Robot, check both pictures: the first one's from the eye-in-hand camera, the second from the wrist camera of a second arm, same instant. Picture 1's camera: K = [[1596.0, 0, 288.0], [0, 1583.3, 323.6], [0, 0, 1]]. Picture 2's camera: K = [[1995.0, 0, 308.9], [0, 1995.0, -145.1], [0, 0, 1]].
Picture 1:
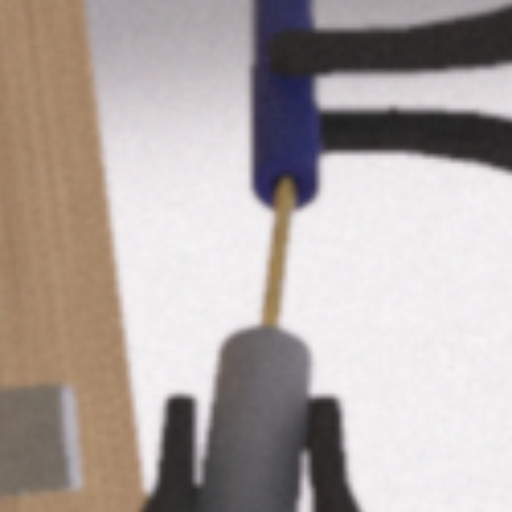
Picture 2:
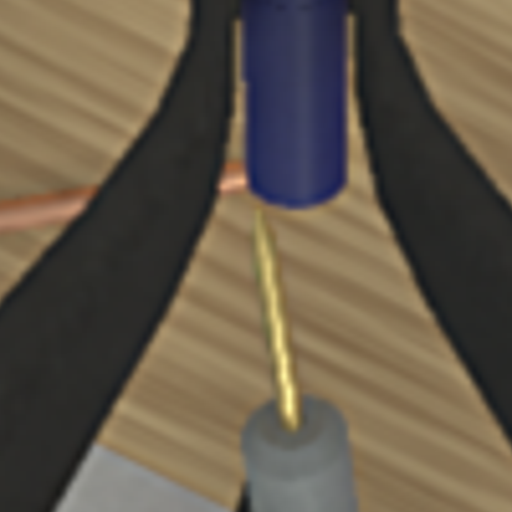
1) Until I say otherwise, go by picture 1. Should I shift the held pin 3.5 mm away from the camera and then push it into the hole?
No. Tilt the held pin's tail end 5.1° right and 5.3° toward the camera, pivoting on its tip. Then make that move, and slide it straight in.
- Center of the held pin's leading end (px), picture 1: (287, 177)
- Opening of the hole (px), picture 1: (286, 186)
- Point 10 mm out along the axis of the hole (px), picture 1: (286, 233)
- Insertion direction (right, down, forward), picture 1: [-0.01, -0.64, 0.77]
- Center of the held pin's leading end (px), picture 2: (257, 207)
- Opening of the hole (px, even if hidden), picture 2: (296, 179)
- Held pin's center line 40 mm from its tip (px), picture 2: (303, 495)
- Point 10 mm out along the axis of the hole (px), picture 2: (297, 266)
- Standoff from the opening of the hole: 3.0 mm
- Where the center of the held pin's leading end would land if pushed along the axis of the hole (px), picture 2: (257, 180)
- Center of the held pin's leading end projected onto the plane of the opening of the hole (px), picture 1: (287, 163)
